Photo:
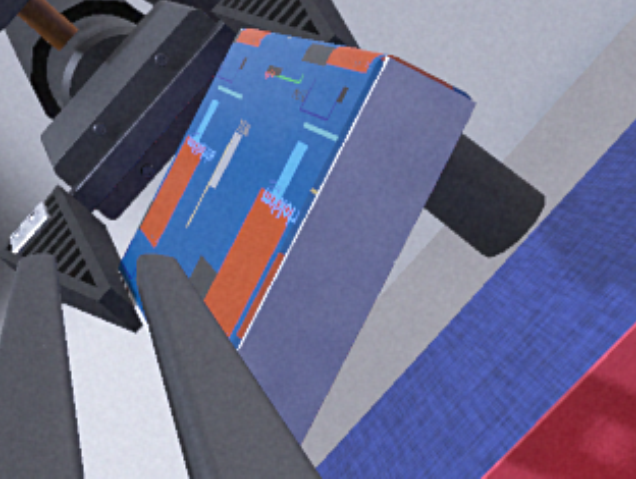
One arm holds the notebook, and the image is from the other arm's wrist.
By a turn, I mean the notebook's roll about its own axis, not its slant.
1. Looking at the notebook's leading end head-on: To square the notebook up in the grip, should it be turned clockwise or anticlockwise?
clockwise
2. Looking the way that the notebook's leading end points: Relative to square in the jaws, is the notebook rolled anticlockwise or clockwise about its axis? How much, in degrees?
clockwise, 14°
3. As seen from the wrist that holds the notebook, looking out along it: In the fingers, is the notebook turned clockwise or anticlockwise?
clockwise
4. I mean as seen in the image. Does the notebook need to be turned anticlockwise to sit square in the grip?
no
